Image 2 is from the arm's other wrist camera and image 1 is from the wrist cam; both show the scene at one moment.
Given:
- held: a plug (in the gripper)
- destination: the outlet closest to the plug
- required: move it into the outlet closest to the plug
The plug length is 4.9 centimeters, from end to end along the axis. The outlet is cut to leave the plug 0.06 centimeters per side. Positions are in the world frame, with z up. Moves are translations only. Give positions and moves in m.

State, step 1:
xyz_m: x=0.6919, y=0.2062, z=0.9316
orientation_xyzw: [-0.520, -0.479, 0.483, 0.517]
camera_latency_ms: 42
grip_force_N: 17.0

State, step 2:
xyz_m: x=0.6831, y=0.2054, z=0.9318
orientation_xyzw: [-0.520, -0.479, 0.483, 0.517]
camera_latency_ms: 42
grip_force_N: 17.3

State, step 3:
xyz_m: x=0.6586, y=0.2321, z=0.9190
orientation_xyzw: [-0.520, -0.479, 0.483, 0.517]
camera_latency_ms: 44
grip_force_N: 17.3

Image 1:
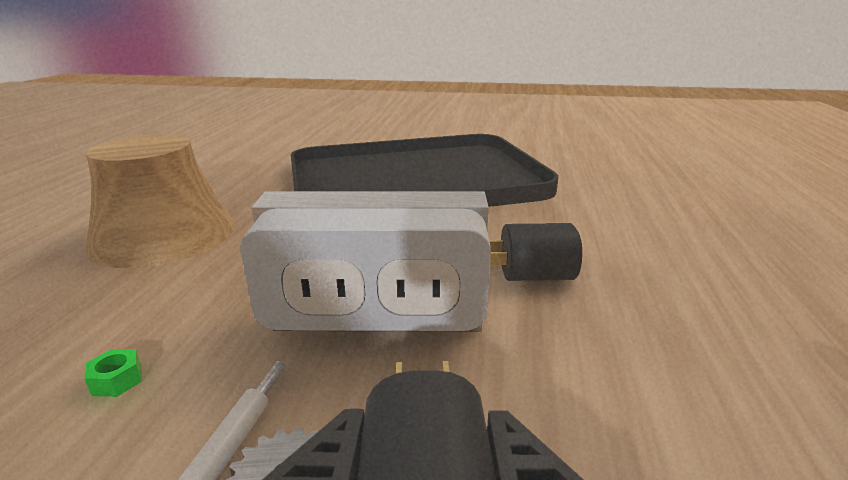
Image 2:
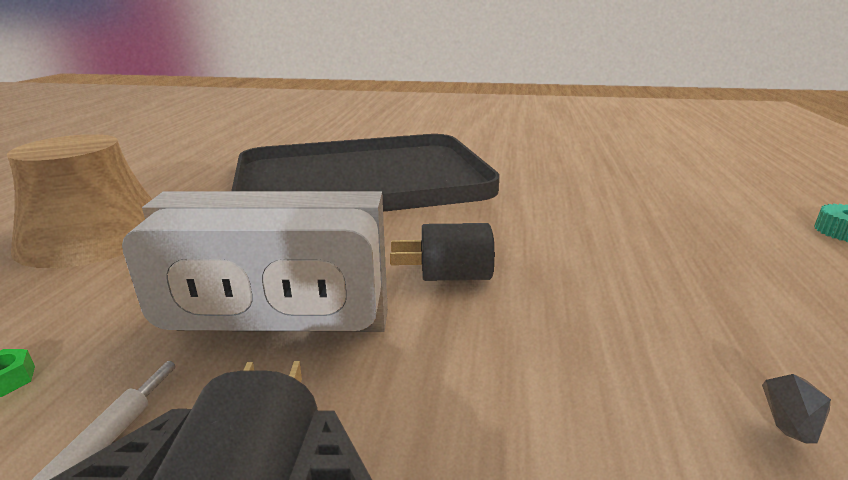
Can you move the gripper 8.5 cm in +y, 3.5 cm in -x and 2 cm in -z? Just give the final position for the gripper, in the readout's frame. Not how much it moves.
x=0.6236, y=0.3171, z=0.8990
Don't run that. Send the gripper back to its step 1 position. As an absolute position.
x=0.6919, y=0.2062, z=0.9316
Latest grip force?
17.3 N
